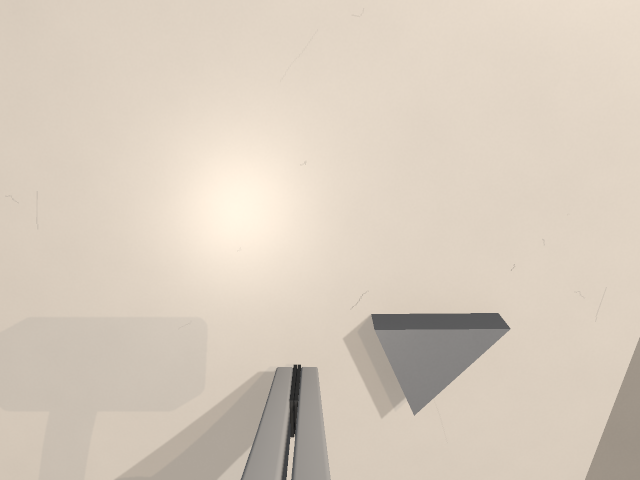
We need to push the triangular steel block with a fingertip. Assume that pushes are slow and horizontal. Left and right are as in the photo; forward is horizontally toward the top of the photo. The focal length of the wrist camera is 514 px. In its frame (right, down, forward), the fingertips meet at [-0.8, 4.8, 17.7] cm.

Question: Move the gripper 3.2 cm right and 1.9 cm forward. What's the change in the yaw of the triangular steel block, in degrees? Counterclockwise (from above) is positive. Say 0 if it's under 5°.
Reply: -29

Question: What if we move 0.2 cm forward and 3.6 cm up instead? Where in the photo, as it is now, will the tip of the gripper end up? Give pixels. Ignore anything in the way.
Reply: [291, 443]

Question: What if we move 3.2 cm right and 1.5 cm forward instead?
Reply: [393, 342]
